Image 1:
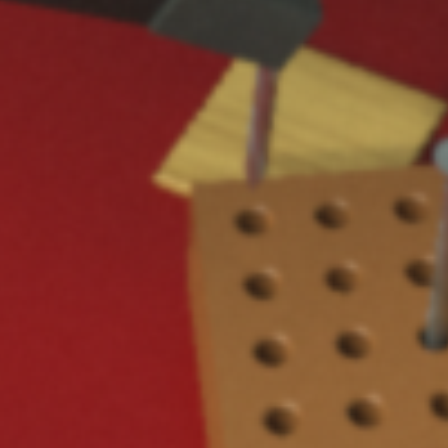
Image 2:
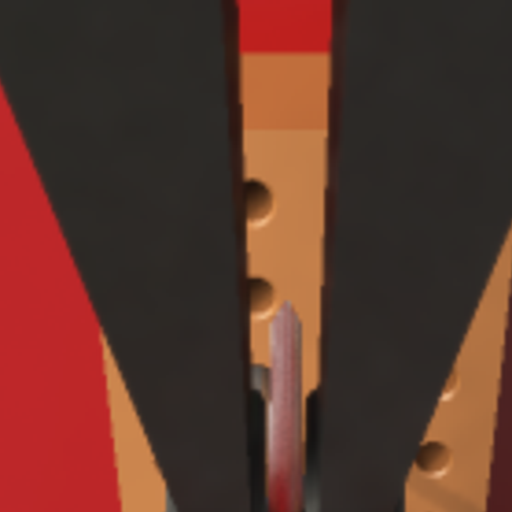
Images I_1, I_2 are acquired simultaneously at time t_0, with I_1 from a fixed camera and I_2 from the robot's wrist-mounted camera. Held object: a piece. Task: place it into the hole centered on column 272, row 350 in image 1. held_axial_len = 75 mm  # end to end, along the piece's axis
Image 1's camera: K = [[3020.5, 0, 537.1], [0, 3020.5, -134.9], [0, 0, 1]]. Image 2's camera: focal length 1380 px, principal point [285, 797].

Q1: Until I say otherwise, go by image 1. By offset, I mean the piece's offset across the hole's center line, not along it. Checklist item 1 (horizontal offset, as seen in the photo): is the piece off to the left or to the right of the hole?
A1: Left

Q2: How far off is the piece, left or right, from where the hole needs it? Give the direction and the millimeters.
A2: 5 mm left

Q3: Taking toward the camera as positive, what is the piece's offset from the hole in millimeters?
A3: -4 mm

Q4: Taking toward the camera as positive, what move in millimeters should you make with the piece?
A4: 4 mm

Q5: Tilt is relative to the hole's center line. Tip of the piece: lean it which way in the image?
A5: Right

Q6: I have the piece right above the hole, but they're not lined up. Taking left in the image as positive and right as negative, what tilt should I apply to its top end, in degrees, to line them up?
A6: 2.8°

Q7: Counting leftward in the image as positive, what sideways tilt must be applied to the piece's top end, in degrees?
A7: 2.8°
